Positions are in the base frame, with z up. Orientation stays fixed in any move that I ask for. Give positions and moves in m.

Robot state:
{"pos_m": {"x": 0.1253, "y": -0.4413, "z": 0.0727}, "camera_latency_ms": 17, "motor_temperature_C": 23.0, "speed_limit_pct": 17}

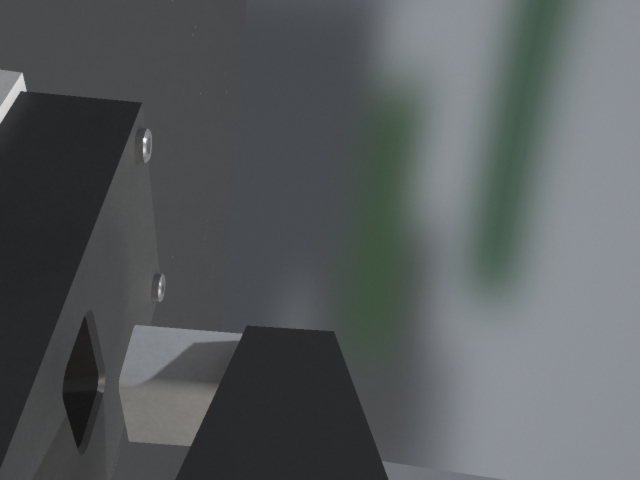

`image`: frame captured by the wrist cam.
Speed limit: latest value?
17%
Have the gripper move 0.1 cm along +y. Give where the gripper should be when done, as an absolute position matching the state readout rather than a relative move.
{"x": 0.1253, "y": -0.4403, "z": 0.0727}
